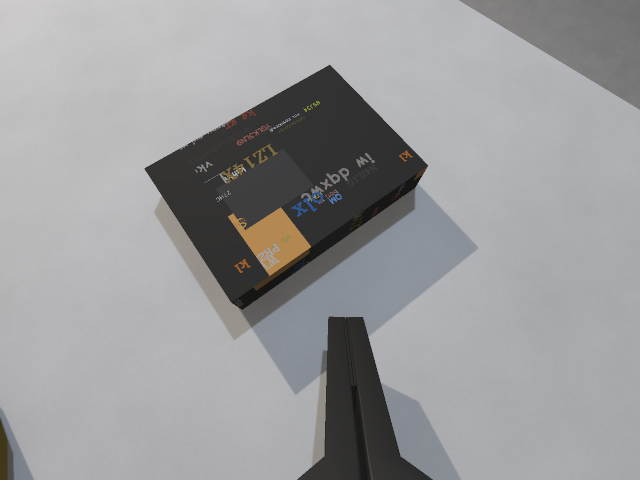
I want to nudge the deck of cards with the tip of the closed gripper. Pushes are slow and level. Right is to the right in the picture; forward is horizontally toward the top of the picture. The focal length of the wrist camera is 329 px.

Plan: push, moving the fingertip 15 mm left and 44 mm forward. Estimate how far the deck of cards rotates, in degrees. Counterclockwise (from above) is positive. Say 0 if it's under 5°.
0

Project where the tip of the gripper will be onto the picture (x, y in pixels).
(303, 219)
